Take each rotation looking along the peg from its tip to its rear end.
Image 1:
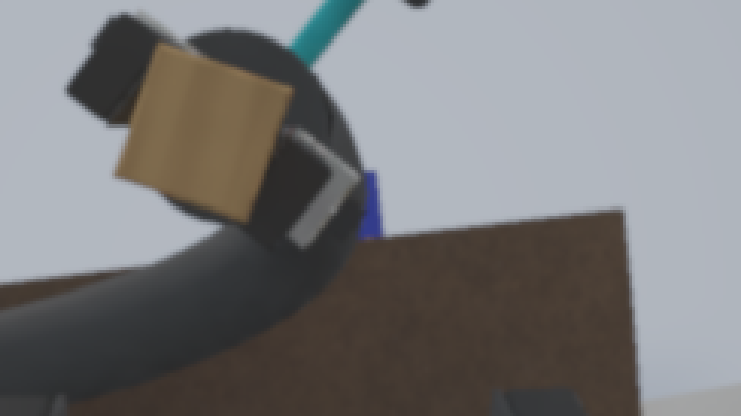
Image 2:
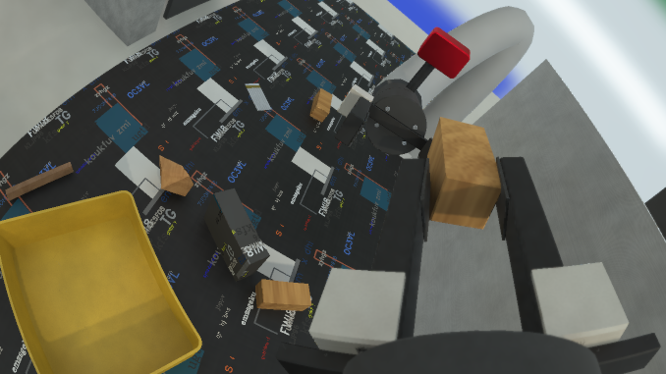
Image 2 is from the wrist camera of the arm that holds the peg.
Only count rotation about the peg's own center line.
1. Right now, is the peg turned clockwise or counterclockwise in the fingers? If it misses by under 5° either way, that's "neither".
Counterclockwise

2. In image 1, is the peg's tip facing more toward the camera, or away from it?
Toward

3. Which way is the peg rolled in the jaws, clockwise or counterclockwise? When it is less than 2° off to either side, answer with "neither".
Counterclockwise
